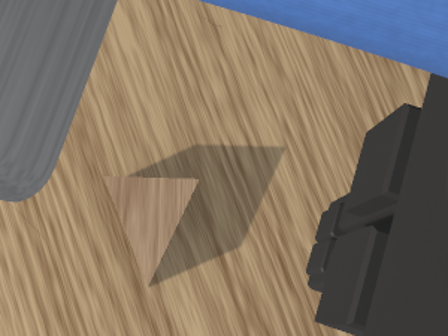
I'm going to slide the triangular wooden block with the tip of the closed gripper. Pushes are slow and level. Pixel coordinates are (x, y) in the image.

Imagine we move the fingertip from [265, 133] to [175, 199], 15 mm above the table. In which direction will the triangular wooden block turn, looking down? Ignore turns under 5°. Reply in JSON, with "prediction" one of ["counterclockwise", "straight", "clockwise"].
{"prediction": "straight"}
